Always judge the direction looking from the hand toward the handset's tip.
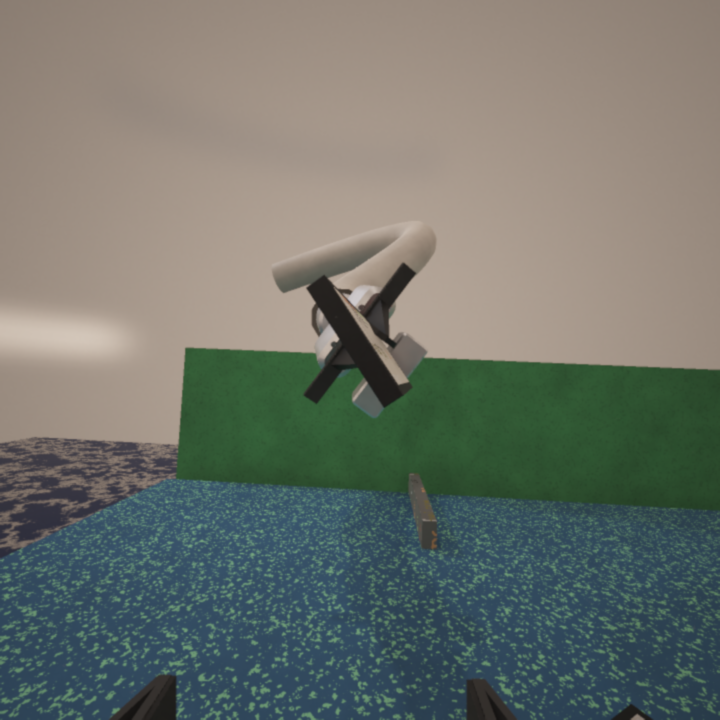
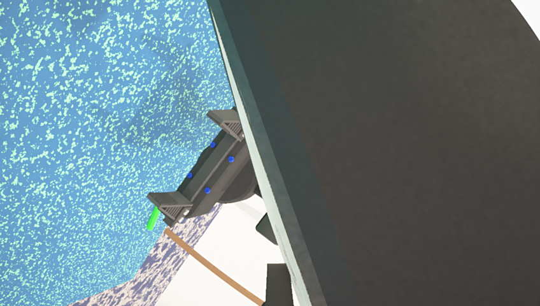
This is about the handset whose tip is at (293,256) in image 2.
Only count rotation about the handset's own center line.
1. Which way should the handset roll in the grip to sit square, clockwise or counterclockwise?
clockwise
